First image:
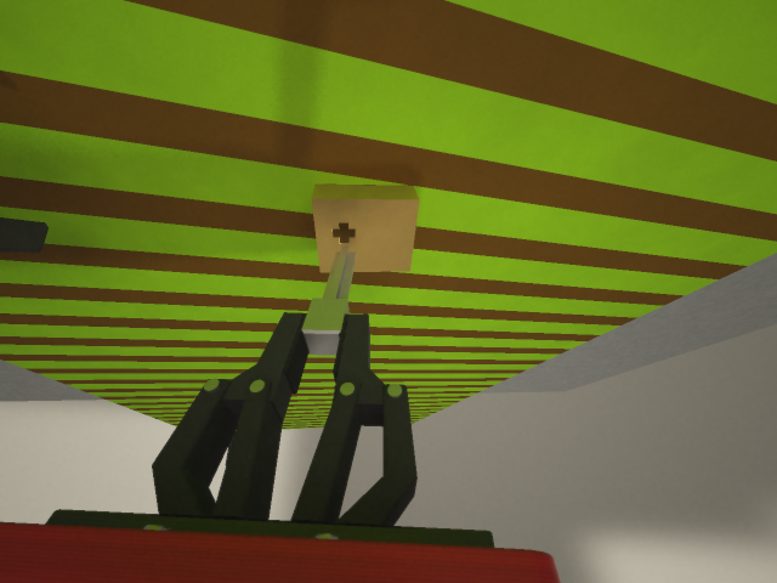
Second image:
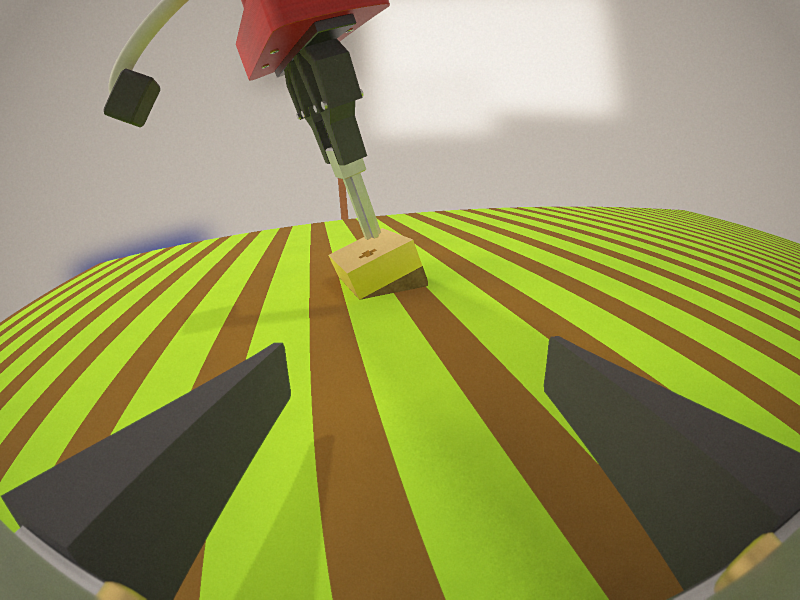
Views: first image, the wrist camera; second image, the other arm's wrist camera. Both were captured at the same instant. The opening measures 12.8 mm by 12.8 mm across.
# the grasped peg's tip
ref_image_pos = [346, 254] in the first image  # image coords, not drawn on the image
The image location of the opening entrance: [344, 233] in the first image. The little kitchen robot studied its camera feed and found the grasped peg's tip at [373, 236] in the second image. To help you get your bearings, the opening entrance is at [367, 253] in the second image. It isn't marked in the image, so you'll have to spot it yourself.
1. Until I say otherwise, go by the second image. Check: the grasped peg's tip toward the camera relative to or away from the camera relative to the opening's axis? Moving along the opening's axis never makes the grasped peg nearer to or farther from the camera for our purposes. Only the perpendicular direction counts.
Away
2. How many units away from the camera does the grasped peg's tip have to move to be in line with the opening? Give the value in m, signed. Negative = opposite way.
-0.0031
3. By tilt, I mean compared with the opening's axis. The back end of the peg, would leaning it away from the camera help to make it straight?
Yes
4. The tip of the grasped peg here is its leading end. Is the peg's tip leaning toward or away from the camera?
It's leaning away from the camera.
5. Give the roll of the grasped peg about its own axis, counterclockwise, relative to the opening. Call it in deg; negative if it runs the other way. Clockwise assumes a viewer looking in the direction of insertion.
4
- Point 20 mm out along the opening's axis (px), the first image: [343, 252]
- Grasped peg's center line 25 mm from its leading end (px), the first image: [339, 281]
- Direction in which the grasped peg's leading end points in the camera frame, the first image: [0.04, -0.66, 0.75]
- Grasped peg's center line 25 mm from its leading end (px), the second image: [361, 203]
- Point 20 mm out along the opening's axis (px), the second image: [356, 227]
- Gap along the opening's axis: 0.0088 m
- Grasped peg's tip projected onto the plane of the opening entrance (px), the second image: [378, 247]
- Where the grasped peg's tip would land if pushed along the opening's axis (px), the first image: [346, 246]
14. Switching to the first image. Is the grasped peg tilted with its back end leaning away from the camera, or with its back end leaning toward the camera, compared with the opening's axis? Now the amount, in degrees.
1° away
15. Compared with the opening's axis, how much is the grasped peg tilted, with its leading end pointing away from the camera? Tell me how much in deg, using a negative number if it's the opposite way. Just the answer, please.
-1
